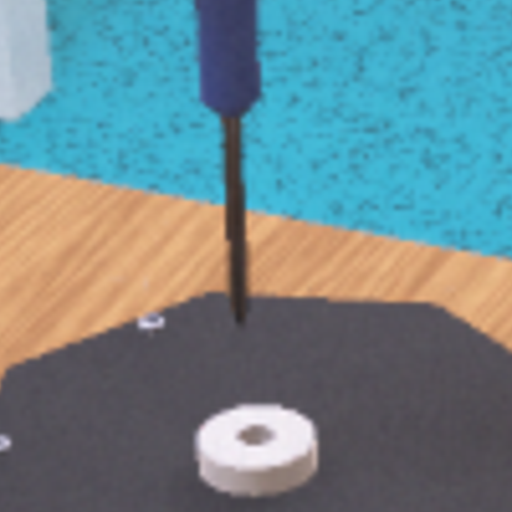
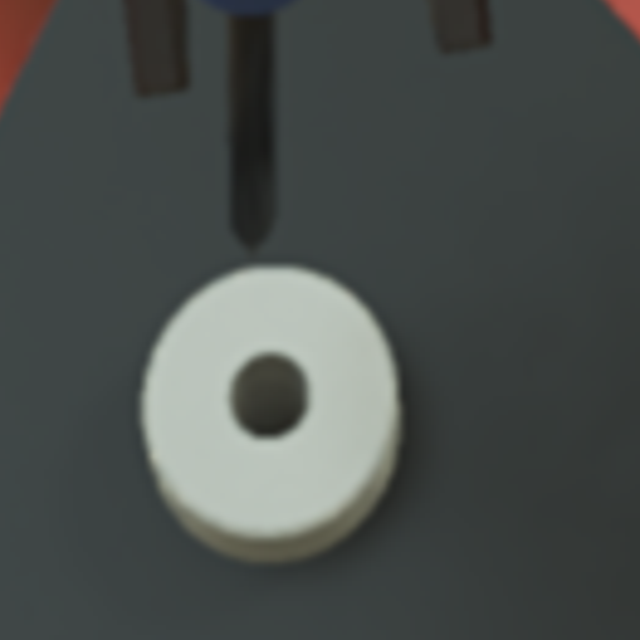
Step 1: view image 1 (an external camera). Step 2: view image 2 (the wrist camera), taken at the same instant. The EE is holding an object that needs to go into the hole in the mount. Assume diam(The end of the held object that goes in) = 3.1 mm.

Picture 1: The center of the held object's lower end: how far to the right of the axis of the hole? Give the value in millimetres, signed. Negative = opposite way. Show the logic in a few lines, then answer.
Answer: Leading end at x=240, y=330, hole at x=256, y=435
Gap along the axis ≈ 17.1 mm
Pushed straight in, it lands at x=247, y=427
Its miss has a component of 8.7 px to the left
Scale that way ≈ 6.51 px/mm
Offset = 8.7 / 6.51 = 1.3 mm
Answer: -1.3

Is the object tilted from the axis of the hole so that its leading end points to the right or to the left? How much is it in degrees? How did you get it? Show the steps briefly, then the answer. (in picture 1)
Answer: Leading end at x=240, y=330
50 mm back along its center line: x=226, y=12
If it were straight, that would be at x=220, y=26
The difference has a component of 7.3 px to the right
At about 6.89 px/mm, that's 7.3 / 6.89 = 1.1 mm
Its upper end leans asin(1.1 / 50) = 1° that way, so its leading end points to the left
Answer: left, 1 deg

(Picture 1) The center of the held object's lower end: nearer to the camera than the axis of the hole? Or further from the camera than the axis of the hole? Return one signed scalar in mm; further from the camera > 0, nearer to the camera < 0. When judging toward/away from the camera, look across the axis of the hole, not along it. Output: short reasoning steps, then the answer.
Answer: Picture 1: leading end at x=240, y=330, hole at x=256, y=435
Picture 2: leading end at x=252, y=255, hole at x=269, y=395
Let g be the gap along the axis, d the offset away from picture 1's camera, and s the offset to the right in picture 1
s ≈ -1.3 mm
In picture 1 it looks 16.0 mm out along the axis: 0.86 g + 0.51 d = 16.0
In picture 2 it looks 0.3 mm across the axis (right is positive): 0.57 d + 0.82 s = 0.3
Solving: g = 17.2 mm, d = 2.4 mm
Answer: 2.4

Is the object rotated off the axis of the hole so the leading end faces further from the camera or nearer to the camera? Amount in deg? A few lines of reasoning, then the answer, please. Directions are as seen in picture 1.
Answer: If it were straight, the object would be seen about 61° from end-on
It's seen about 66° from end-on
Its upper end leans 66 - 61 = 5° further from the camera, so its leading end points nearer to the camera
Answer: nearer, 5 deg
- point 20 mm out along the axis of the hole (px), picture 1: x=248, y=320
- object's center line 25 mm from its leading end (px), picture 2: x=251, y=55
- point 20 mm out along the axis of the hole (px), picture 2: x=251, y=279
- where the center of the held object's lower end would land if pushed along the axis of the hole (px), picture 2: x=267, y=354
